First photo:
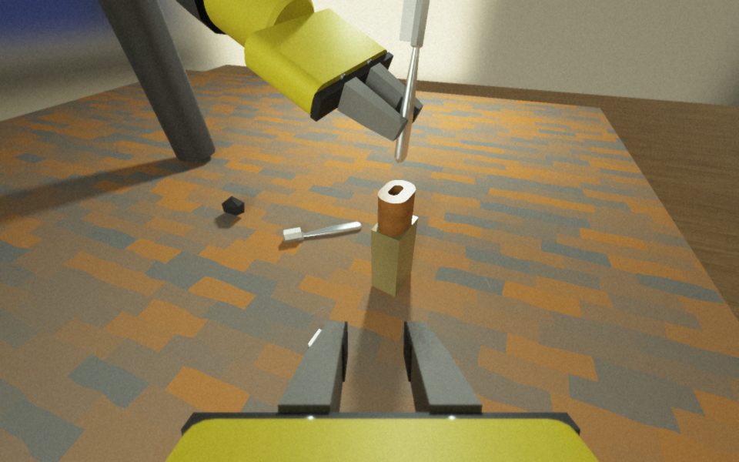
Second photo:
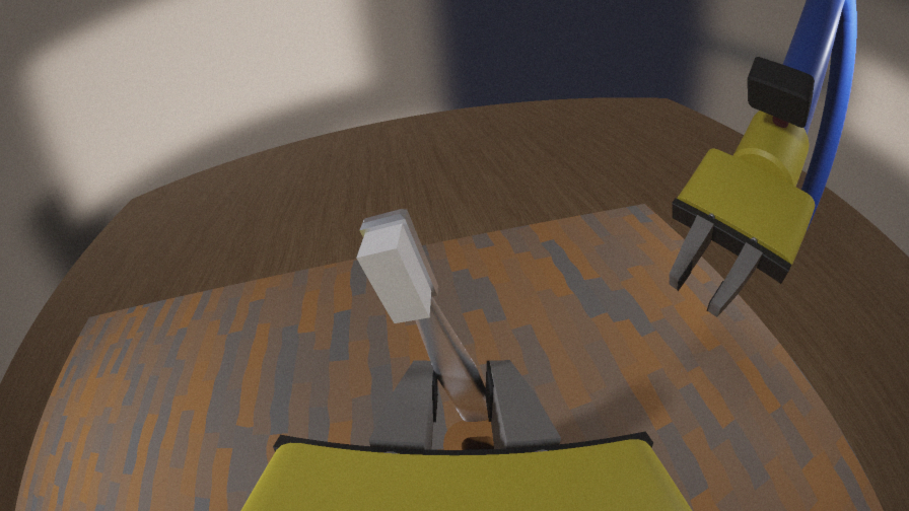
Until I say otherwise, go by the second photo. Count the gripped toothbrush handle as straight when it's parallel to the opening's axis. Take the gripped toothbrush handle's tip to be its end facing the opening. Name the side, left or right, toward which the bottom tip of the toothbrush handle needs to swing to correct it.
left
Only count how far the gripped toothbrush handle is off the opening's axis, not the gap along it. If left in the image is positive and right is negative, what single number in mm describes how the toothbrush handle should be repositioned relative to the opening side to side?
+1.6 mm
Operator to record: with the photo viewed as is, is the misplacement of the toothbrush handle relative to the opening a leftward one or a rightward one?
Rightward
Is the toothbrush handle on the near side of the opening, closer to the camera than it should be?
No
